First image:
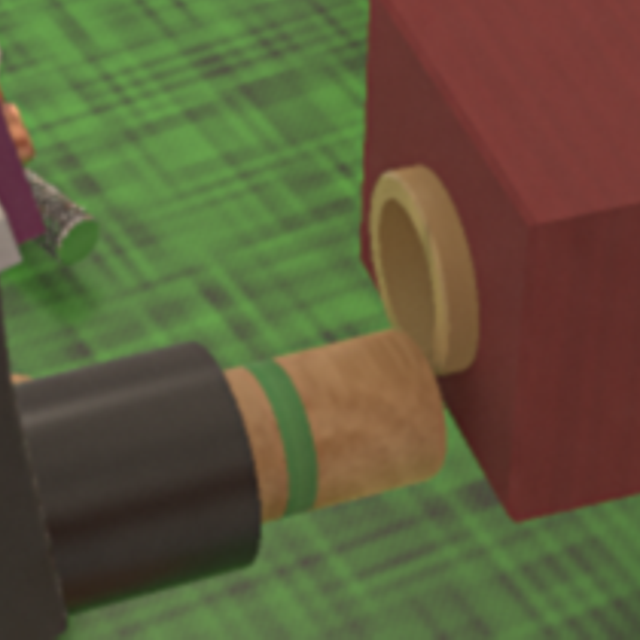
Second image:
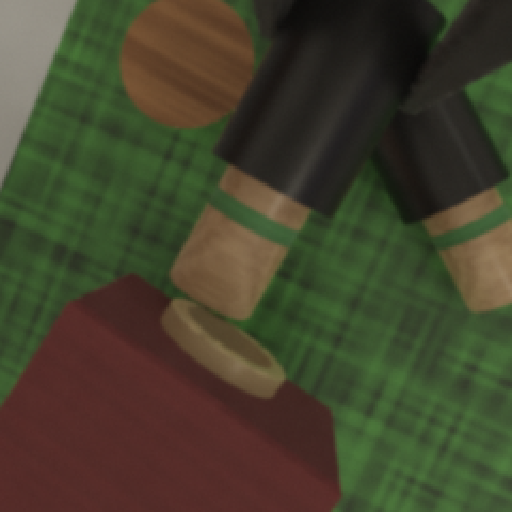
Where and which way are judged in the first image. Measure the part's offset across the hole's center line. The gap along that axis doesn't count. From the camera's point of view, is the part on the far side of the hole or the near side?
The far side
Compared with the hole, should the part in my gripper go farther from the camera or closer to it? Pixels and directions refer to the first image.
It should go closer to the camera.
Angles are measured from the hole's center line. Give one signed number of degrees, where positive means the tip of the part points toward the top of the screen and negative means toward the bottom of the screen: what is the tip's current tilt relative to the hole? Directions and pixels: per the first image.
2
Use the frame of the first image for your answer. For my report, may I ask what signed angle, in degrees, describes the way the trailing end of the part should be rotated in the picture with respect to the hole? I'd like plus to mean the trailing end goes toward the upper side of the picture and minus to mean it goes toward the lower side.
+2°
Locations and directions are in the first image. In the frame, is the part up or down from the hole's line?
It's down from the line in the frame.
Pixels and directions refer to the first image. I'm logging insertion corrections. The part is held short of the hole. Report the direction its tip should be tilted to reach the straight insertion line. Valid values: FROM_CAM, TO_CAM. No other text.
TO_CAM
